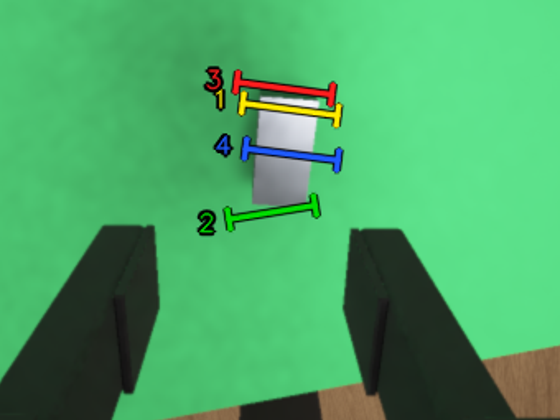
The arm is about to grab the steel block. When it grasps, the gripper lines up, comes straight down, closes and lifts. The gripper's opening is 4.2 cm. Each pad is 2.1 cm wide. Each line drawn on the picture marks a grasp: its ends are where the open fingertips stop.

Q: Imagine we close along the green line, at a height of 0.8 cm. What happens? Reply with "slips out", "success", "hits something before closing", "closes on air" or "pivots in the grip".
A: slips out
